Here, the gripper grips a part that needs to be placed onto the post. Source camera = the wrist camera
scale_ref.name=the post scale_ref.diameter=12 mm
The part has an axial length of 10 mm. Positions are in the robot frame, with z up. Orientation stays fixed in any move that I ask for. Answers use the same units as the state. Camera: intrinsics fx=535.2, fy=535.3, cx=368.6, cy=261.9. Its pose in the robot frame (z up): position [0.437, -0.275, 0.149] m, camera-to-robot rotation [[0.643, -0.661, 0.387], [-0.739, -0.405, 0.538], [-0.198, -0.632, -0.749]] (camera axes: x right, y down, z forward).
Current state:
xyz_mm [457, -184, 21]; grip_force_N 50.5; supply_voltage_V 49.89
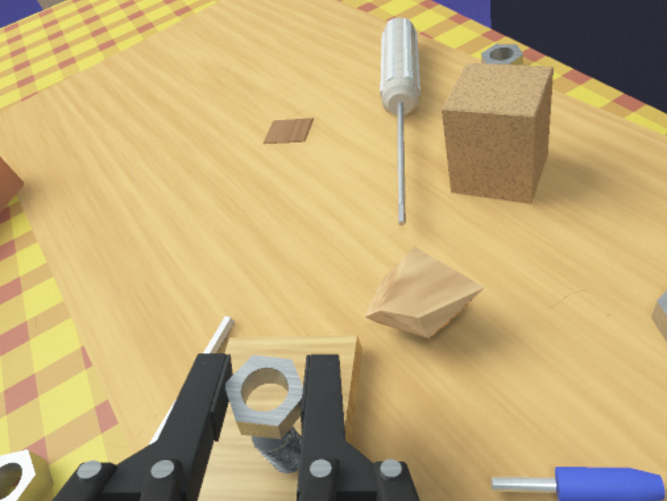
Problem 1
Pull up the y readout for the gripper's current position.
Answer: -184

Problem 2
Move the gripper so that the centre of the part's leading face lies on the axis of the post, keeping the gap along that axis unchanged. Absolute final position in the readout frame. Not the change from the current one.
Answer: [452, -188, 21]
